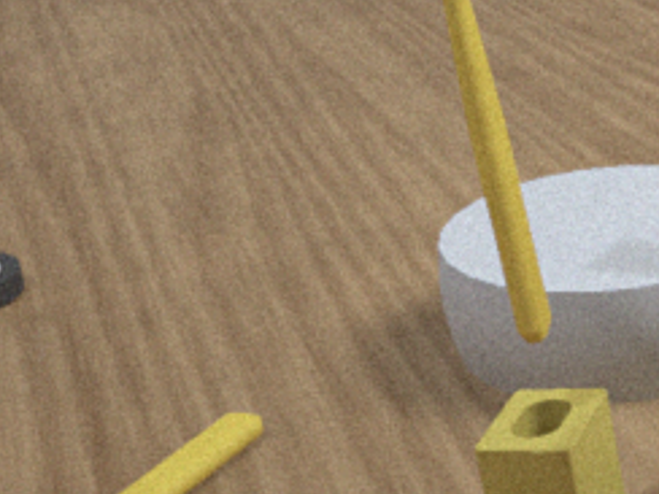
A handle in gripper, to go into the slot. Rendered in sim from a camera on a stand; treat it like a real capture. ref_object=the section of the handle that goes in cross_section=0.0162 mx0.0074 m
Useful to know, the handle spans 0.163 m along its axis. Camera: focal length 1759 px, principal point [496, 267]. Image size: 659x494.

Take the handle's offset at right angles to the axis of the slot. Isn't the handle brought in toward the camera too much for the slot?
No
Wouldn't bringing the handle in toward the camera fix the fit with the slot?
Yes
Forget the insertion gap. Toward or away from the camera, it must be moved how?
Toward the camera
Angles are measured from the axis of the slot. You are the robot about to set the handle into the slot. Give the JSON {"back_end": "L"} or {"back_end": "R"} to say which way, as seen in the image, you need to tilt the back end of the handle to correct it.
{"back_end": "R"}
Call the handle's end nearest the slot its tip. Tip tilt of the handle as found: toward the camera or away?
As found, the tip is tilted 7° toward the camera.
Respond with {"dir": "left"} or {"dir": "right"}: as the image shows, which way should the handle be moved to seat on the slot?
{"dir": "left"}
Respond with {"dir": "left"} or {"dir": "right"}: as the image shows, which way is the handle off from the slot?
{"dir": "right"}
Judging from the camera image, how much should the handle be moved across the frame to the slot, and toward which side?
3 mm toward the left
